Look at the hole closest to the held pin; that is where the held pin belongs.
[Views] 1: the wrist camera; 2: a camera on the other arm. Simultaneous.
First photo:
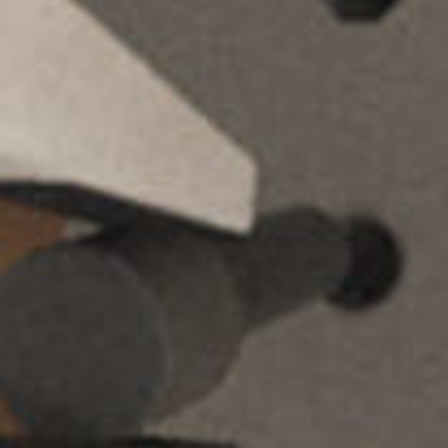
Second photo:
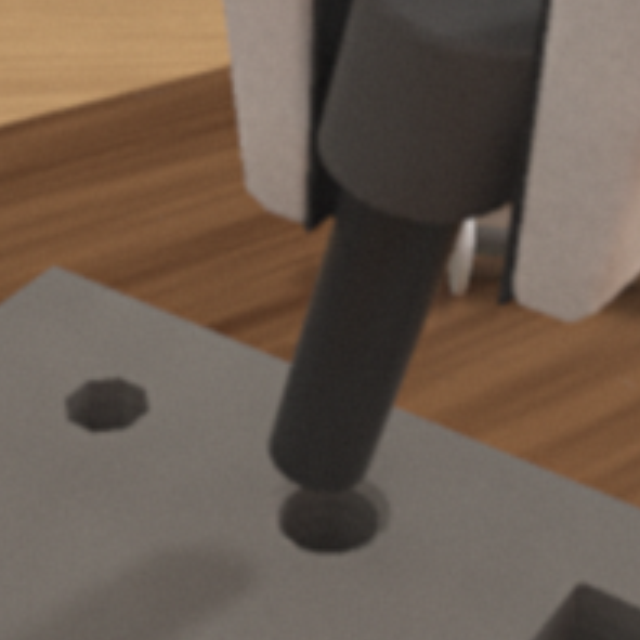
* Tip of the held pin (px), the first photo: (301, 253)
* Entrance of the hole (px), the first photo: (349, 261)
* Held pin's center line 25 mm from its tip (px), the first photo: (207, 292)
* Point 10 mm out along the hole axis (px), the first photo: (319, 253)
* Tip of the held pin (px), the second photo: (319, 452)
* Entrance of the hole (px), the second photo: (328, 510)
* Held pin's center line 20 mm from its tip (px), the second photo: (367, 308)
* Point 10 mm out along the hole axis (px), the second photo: (330, 439)
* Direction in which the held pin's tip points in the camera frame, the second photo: [-0.04, 0.64, 0.76]
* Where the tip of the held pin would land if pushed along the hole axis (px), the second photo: (317, 522)
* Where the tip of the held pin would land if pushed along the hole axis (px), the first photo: (331, 261)
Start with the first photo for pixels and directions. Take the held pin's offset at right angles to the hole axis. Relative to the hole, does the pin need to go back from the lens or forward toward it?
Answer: Forward toward the lens, 2.0 mm.
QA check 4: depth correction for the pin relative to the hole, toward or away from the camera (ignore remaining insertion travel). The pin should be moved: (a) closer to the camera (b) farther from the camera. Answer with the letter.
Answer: a
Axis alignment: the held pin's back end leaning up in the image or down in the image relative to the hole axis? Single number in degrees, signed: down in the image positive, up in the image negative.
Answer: +13
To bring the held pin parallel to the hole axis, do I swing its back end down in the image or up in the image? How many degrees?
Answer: 13 degrees up
